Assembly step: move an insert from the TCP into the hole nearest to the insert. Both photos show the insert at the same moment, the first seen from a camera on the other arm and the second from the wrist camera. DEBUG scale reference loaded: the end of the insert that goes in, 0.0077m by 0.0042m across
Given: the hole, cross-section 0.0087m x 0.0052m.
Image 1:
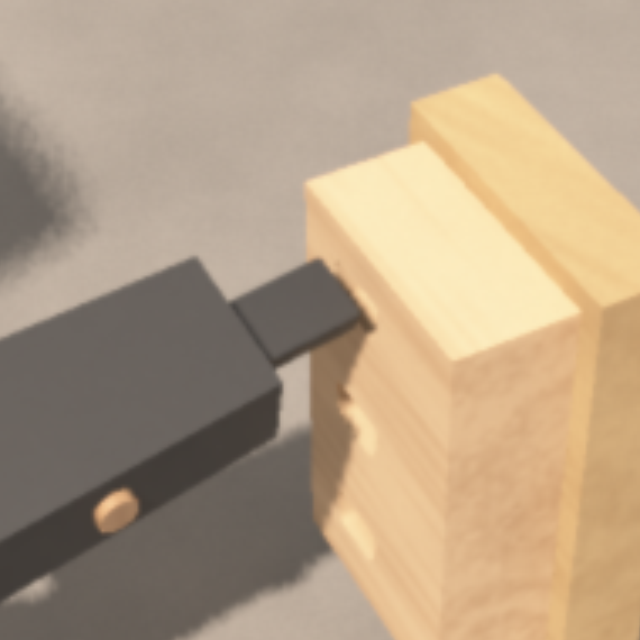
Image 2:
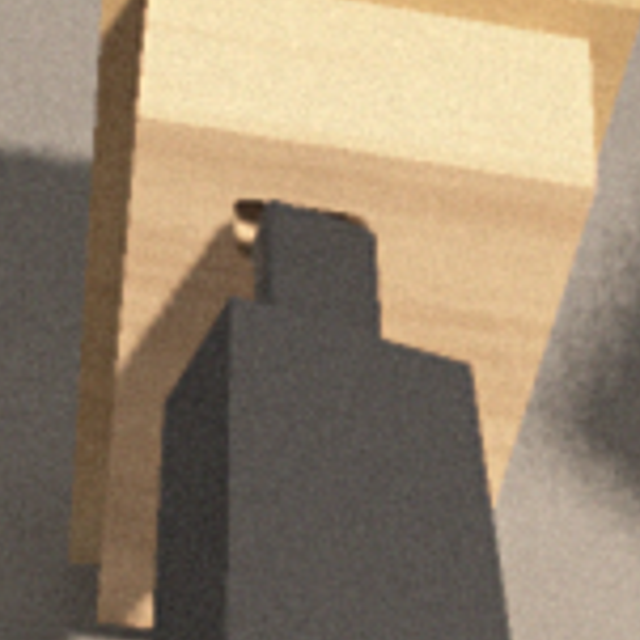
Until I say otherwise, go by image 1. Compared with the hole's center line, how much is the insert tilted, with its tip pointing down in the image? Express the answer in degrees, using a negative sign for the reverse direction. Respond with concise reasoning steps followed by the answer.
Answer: Tip at x=339, y=294
30 mm back along its center line: x=68, y=432
If it were straight, that would be at x=54, y=398
The difference has a component of 36.4 px down in the image
At about 10.73 px/mm, that's 36.4 / 10.73 = 3.4 mm
Its tail end leans asin(3.4 / 30) = 7° that way, so its tip points up in the image
Final answer: -7
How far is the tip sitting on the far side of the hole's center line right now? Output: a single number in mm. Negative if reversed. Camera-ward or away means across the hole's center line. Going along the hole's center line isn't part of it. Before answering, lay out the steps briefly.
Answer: Image 1: tip at x=339, y=294, hole at x=356, y=302
Image 2: tip at x=310, y=233, hole at x=296, y=236
Let g be the gap along the axis, d the offset away from image 1's camera, and s the offset downward in image 1
s ≈ -1.3 mm
In image 1 it looks 1.3 mm out along the axis: 0.94 g + 0.35 d = 1.3
In image 2 it looks 0.9 mm across the axis (right is positive): -0.75 d + 0.66 s = 0.9
Solving: g = 2.3 mm, d = -2.3 mm
Final answer: -2.3
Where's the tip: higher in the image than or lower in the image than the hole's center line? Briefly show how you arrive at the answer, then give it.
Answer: Tip at x=339, y=294, hole at x=356, y=302
Gap along the axis ≈ 2.3 mm
Pushed straight in, it lands at x=359, y=287
Its miss has a component of 13.2 px up in the image
Scale that way ≈ 10.12 px/mm
Offset = 13.2 / 10.12 = 1.3 mm
Final answer: higher
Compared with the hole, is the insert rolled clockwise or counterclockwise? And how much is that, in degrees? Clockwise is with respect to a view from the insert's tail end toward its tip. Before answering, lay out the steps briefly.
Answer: Across its tip, its midline runs from x=318, y=266 to x=360, y=323
Matched to the hole, that would run from x=318, y=272 to x=360, y=317
So it's rolled about 16° clockwise
Final answer: clockwise, 16°
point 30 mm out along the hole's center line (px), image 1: x=77, y=405
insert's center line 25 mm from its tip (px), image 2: x=324, y=569
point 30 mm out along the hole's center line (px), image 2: x=281, y=607
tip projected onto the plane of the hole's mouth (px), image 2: x=311, y=208
